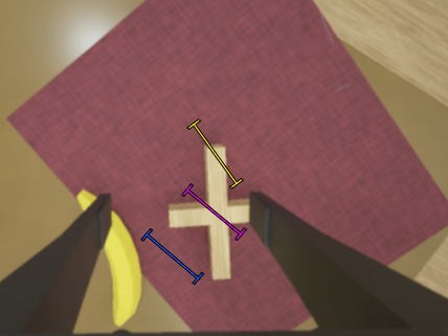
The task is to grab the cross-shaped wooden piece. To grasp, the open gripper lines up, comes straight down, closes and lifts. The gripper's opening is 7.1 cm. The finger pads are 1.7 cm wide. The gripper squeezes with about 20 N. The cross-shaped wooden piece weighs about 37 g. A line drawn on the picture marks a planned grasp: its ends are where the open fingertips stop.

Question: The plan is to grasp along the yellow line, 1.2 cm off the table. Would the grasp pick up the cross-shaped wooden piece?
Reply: No.
